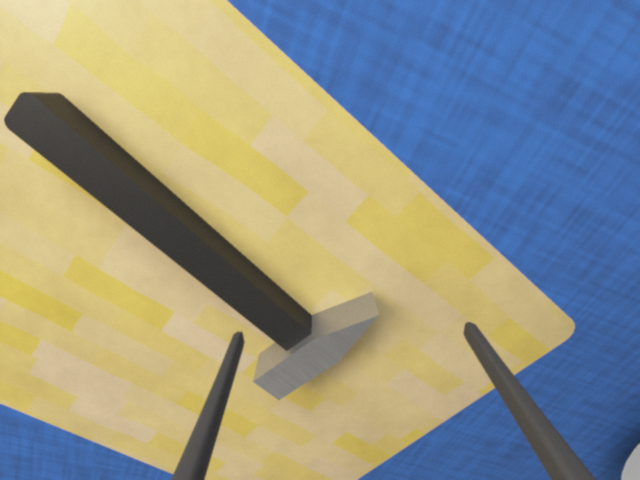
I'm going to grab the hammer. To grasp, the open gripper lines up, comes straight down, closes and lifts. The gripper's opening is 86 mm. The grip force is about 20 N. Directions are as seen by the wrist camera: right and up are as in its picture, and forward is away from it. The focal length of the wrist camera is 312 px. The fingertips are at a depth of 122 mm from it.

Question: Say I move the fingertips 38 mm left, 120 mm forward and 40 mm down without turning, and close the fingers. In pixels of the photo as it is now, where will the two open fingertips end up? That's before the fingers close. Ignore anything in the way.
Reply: (232, 340) and (343, 336)

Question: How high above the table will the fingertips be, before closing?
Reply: 13 mm

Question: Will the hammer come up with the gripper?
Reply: No.
